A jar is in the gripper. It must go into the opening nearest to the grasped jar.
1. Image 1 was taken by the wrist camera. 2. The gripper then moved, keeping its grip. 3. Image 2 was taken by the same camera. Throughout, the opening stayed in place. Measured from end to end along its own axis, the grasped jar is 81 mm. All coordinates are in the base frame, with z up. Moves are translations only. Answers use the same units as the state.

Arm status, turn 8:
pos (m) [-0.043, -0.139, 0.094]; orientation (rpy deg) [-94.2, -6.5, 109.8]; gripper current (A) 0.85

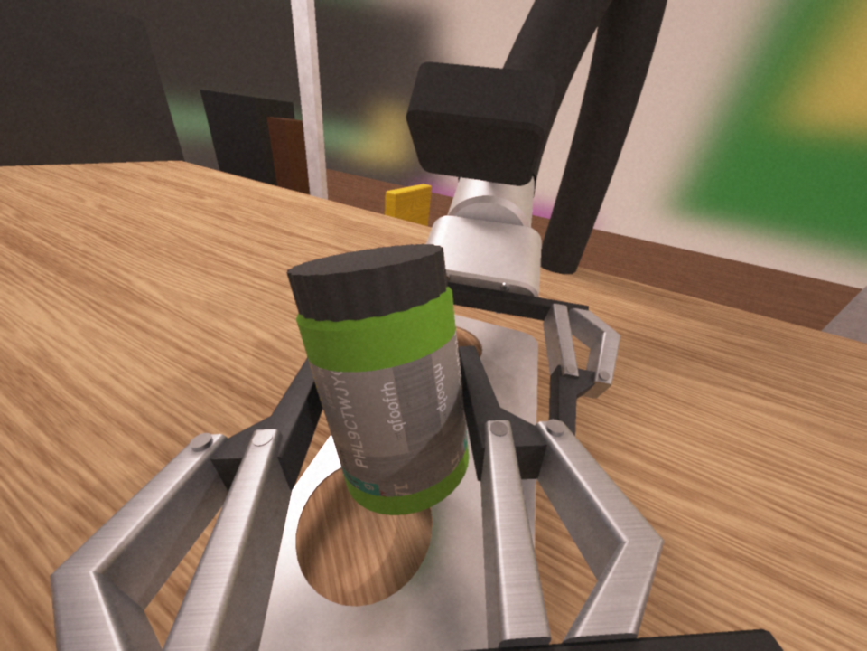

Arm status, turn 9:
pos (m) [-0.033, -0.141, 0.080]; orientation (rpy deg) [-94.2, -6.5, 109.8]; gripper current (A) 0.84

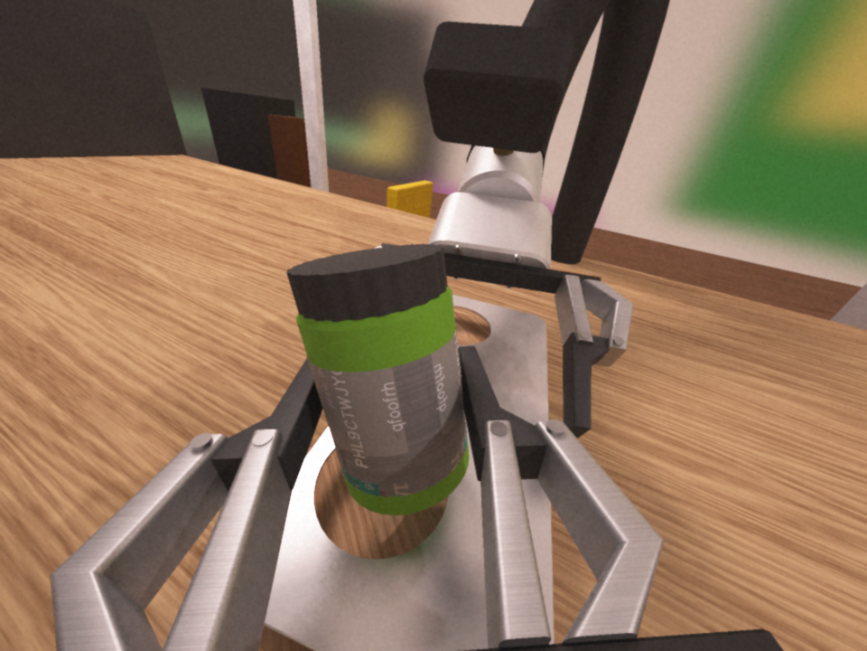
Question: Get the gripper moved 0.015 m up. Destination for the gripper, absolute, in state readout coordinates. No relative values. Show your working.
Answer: Now at [-0.033, -0.141, 0.080]
Move by [0.000, 0.000, 0.015]
x: -0.033 + 0.000 = -0.033
y: -0.141 + 0.000 = -0.141
z: 0.080 + 0.015 = 0.095
Final answer: [-0.033, -0.141, 0.095]
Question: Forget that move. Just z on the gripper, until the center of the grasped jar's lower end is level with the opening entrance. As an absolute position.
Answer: [-0.033, -0.141, 0.066]
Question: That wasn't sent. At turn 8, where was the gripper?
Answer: [-0.043, -0.139, 0.094]
